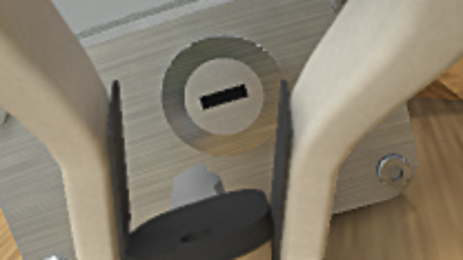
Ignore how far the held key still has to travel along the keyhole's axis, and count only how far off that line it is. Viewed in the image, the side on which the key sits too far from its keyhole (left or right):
Left

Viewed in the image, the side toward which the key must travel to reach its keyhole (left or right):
Right

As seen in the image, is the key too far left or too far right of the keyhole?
Too far left

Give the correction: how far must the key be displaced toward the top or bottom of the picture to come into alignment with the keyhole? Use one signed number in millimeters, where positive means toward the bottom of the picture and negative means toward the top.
-10.7 mm

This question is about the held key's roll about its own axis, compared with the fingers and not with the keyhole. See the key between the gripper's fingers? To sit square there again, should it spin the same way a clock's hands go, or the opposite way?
It should spin the same way as a clock's hands, by 18.5°.

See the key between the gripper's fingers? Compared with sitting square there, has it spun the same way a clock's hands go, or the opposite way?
It has spun the opposite way to a clock's hands, by 18.5°.

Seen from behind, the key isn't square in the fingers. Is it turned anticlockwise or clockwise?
anticlockwise
